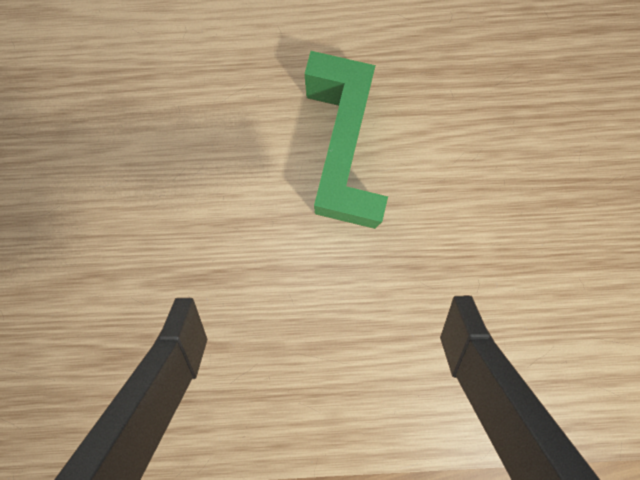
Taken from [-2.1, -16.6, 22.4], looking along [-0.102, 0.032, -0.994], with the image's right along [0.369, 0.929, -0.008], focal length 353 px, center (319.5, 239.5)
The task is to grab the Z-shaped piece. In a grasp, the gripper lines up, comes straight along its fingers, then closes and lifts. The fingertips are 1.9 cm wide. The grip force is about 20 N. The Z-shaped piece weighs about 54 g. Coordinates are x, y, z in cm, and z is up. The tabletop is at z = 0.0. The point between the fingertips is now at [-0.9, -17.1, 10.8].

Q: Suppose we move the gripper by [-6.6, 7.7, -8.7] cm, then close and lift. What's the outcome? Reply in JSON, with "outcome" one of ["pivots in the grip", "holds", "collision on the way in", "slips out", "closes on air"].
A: {"outcome": "collision on the way in"}

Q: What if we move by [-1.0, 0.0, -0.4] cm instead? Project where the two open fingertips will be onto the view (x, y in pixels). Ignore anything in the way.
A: [195, 289] and [429, 287]

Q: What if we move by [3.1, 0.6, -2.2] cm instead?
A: [262, 382] and [471, 381]
